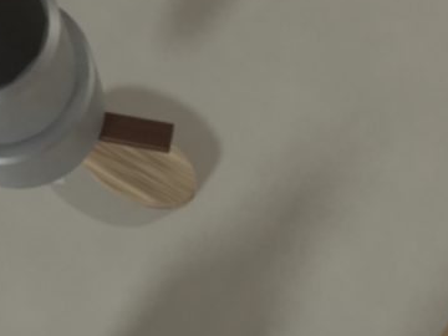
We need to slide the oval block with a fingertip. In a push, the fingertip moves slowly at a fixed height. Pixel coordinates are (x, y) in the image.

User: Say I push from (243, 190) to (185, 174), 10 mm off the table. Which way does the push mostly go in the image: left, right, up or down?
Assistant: left

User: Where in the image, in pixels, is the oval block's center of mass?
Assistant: (133, 161)

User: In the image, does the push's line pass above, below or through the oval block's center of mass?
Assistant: Through it

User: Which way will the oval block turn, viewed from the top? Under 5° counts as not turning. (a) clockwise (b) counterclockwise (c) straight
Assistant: c
